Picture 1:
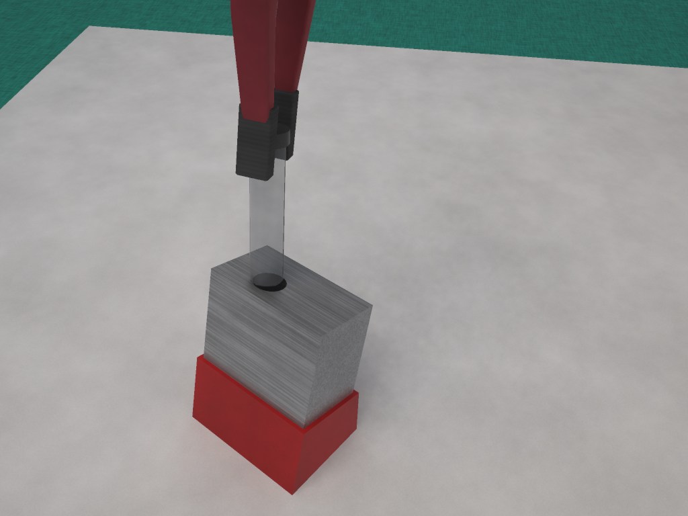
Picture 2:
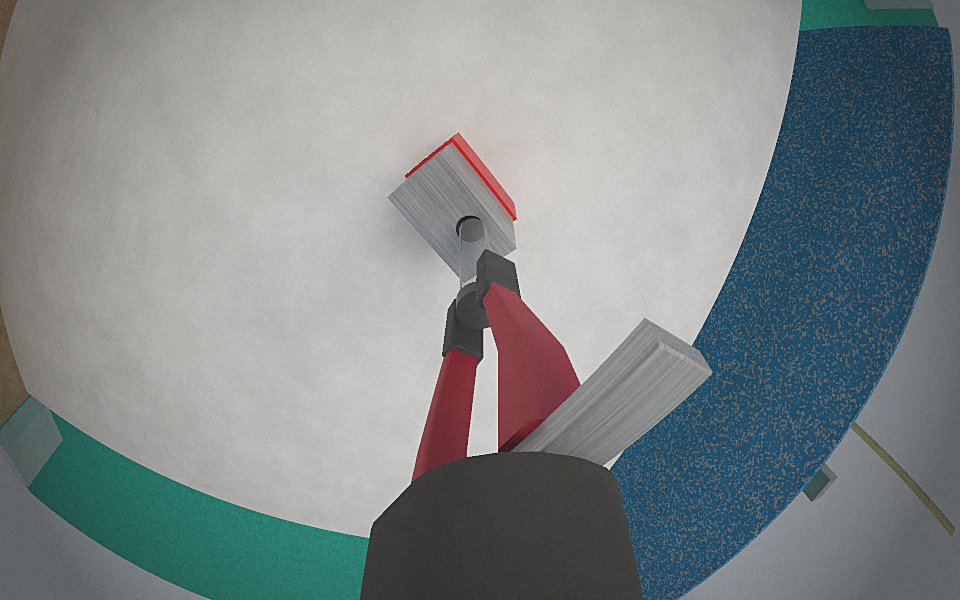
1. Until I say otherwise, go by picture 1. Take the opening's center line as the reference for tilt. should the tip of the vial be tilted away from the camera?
yes
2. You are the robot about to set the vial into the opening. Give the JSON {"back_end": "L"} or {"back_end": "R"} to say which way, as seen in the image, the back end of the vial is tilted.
{"back_end": "L"}
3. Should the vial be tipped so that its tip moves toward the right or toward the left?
Its tip should move toward the left.
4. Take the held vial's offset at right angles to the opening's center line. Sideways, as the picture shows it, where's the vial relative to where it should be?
Too far left
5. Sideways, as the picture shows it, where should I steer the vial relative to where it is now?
Further right
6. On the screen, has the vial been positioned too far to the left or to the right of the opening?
It has been positioned too far to the left.
